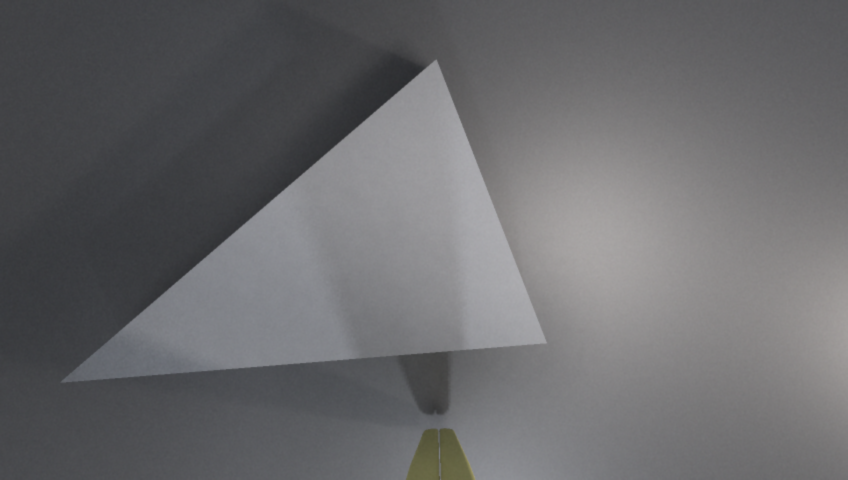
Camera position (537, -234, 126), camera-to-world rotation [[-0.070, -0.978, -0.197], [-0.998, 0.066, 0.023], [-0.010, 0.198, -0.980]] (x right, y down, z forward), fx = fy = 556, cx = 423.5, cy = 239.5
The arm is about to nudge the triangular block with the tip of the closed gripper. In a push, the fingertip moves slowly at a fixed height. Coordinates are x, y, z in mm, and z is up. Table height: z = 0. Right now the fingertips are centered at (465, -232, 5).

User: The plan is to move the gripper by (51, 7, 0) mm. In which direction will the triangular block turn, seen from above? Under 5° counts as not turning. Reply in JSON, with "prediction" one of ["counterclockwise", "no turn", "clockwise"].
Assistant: {"prediction": "counterclockwise"}

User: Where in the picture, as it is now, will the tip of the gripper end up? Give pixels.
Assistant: (393, 228)

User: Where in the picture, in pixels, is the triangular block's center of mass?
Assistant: (351, 255)

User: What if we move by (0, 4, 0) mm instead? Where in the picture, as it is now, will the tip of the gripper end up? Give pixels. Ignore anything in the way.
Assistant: (421, 438)

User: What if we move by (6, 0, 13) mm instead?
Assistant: (438, 443)
